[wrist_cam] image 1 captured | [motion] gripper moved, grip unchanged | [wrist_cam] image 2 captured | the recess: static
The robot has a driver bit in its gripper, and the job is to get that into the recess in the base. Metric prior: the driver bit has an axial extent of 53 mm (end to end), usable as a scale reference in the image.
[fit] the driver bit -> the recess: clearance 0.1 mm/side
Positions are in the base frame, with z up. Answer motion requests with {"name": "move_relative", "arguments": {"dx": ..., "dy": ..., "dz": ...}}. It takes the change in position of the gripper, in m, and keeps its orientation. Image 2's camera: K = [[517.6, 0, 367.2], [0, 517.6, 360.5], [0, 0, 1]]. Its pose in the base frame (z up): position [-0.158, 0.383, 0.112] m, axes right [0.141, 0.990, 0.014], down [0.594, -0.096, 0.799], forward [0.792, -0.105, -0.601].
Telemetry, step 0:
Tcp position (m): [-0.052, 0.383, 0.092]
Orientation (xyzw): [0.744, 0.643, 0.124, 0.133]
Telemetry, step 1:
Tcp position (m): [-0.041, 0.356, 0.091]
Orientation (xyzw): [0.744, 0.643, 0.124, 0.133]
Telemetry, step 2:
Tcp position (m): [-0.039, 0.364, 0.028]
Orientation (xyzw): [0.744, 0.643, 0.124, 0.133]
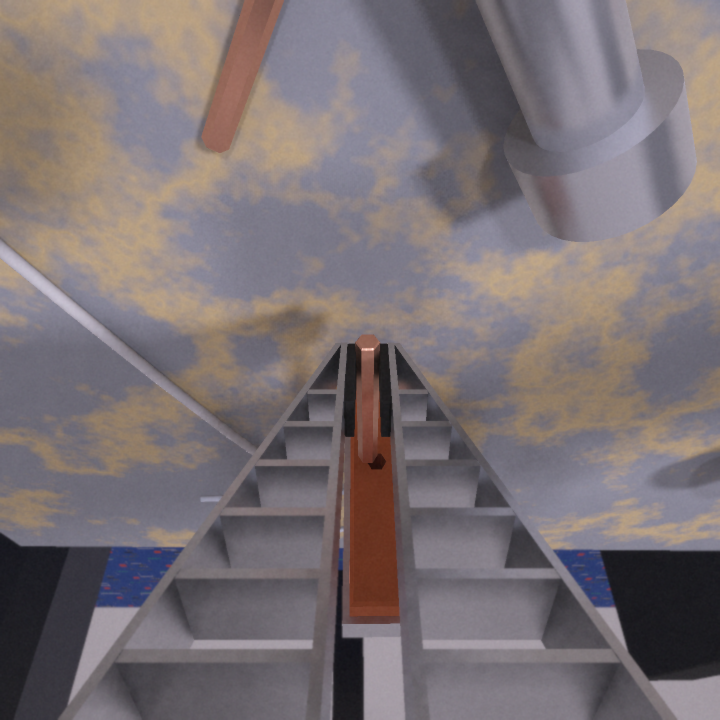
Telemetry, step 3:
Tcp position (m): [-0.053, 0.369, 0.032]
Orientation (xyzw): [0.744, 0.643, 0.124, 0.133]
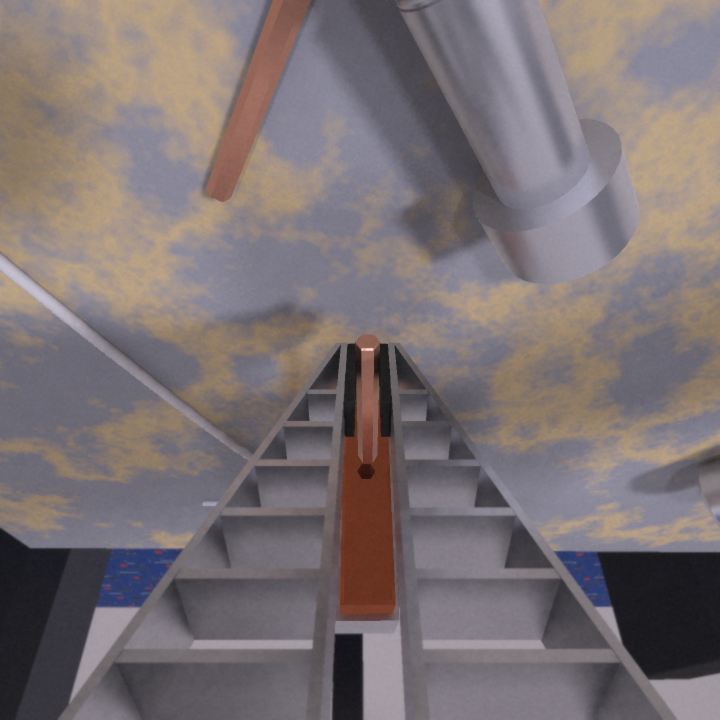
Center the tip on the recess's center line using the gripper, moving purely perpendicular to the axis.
{"name": "move_relative", "arguments": {"dx": 0.000, "dy": 0.000, "dz": -0.003}}

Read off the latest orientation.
[0.744, 0.643, 0.124, 0.133]

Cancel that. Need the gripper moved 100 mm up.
{"name": "move_relative", "arguments": {"dx": 0.000, "dy": 0.000, "dz": 0.100}}

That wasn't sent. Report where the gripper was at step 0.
[-0.052, 0.383, 0.092]
